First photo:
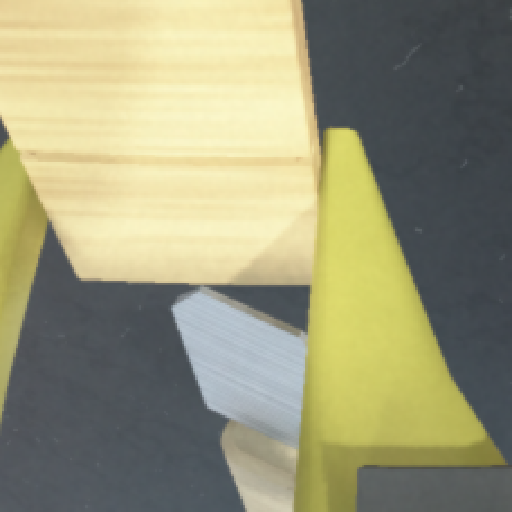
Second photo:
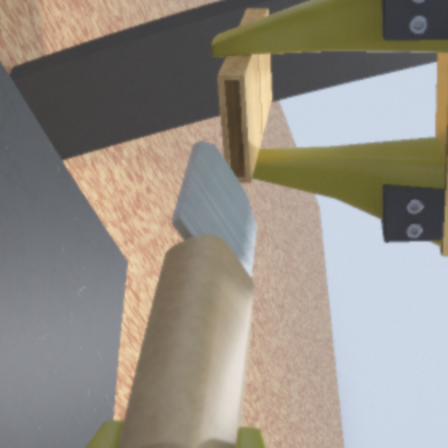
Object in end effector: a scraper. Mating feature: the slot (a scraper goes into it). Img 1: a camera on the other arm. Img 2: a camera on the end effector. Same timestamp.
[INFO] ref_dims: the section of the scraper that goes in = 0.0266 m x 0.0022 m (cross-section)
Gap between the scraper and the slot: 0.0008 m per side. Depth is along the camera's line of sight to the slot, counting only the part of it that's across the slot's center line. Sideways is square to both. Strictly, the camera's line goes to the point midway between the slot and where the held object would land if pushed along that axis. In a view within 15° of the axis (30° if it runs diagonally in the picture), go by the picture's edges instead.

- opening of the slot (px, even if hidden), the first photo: (203, 259)
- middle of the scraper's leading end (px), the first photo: (249, 311)
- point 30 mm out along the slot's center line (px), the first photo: (237, 360)
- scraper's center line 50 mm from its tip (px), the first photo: (287, 456)
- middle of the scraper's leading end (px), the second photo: (229, 169)
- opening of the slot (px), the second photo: (234, 131)
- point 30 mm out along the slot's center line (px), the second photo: (215, 191)
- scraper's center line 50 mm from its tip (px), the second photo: (205, 295)
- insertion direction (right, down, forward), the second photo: [0.01, -0.58, 0.82]
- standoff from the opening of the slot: 13 mm
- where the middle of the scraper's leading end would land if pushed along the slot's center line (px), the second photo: (236, 144)
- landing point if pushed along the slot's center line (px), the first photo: (235, 262)
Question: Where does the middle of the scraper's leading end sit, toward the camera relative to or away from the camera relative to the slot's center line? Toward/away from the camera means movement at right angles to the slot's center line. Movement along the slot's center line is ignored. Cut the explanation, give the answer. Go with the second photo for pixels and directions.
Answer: away
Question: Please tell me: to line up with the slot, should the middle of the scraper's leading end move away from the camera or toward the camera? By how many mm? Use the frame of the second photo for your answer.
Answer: toward, 4 mm
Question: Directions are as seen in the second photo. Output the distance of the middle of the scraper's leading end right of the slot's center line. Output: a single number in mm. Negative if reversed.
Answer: 2
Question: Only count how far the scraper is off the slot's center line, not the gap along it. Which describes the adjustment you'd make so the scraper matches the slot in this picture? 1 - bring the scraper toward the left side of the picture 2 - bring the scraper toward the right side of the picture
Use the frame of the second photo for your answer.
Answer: 1
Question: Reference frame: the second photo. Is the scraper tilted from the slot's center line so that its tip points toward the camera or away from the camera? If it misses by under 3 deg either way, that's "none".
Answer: none
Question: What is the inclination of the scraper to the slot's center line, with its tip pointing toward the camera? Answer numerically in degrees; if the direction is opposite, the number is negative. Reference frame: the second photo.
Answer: -1
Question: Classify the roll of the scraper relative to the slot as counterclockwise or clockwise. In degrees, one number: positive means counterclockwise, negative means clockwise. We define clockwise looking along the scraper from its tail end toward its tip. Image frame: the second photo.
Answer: 26
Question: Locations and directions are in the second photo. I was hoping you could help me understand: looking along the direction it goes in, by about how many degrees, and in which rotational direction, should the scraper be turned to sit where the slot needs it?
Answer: 26° clockwise
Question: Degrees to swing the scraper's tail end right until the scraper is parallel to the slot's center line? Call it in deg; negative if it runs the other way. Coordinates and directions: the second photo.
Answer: -3
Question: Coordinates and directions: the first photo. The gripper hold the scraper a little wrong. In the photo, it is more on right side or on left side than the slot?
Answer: Right side
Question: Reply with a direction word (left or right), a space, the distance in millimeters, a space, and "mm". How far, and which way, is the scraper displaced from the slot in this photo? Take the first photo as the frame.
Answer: right 4 mm
